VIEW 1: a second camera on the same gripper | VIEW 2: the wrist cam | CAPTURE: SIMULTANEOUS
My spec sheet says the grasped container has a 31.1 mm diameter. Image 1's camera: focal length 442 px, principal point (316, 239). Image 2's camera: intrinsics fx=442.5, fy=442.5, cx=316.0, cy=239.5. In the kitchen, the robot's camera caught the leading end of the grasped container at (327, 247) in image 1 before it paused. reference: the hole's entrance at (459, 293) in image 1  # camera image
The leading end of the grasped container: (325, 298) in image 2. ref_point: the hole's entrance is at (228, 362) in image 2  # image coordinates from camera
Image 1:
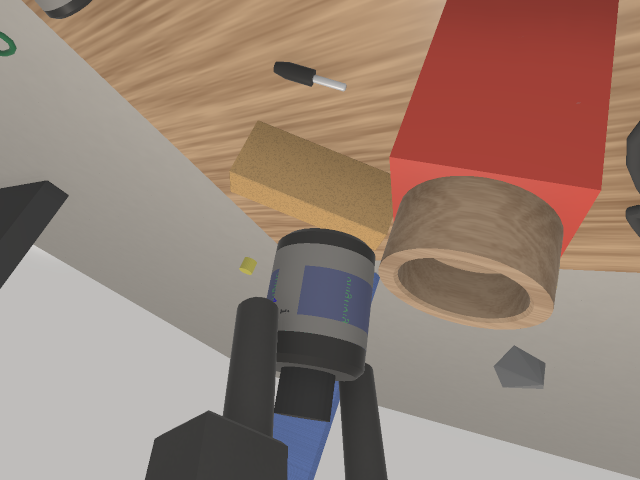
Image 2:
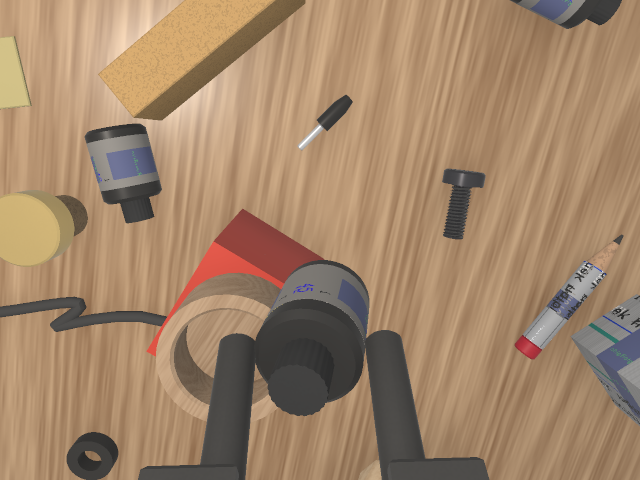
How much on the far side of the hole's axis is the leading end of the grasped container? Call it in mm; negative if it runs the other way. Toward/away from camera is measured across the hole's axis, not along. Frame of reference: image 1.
-9
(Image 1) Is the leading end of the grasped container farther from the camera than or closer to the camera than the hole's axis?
Closer
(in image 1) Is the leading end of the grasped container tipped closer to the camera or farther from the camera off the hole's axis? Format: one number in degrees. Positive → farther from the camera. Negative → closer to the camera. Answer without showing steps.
-3
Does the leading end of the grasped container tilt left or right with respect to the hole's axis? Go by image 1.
Left
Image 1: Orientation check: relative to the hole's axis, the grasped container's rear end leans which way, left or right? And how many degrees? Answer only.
12° right
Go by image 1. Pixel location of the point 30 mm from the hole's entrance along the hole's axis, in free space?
(437, 384)
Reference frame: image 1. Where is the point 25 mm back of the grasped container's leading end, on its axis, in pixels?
(315, 324)
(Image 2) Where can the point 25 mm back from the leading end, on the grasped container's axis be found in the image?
(314, 335)
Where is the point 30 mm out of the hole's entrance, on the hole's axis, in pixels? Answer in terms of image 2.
(211, 410)
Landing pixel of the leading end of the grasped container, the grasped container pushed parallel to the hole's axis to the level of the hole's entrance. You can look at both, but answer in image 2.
(325, 295)
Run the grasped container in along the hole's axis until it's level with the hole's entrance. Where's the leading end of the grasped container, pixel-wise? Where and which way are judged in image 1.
(330, 239)
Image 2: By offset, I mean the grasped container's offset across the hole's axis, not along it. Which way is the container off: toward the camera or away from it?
Toward the camera, 32 mm.
